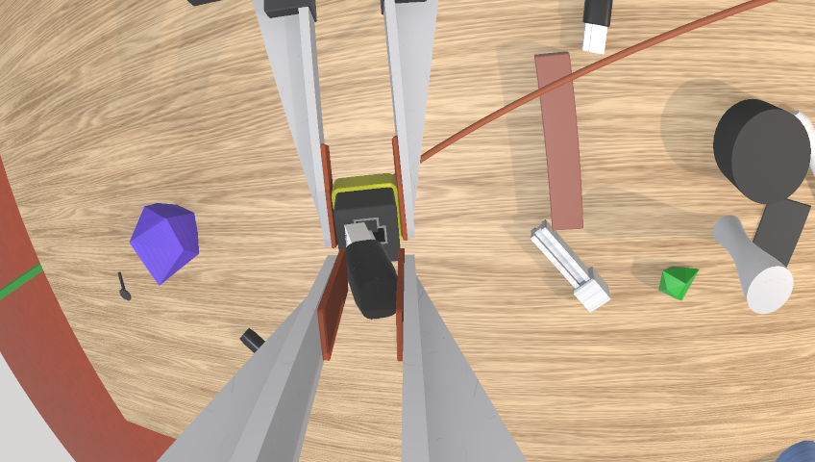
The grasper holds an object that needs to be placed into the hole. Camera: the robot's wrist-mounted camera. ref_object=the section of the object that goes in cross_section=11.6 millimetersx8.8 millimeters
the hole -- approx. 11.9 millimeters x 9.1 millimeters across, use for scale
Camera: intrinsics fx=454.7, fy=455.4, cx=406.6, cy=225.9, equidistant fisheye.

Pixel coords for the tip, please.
(355, 238)
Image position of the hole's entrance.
(367, 236)
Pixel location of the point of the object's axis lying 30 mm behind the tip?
(375, 286)
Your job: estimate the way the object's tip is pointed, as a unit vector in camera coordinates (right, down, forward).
[-0.28, -0.41, 0.87]
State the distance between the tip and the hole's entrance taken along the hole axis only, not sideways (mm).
1.2 mm
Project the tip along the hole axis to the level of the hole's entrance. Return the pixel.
(355, 237)
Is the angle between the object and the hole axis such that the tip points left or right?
left
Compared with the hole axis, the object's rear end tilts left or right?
right
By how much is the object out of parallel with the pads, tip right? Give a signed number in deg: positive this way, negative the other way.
-16
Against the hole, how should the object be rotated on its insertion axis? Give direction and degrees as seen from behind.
Anticlockwise 4°
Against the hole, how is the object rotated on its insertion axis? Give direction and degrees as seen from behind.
Clockwise 4°
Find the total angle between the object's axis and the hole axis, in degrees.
11°
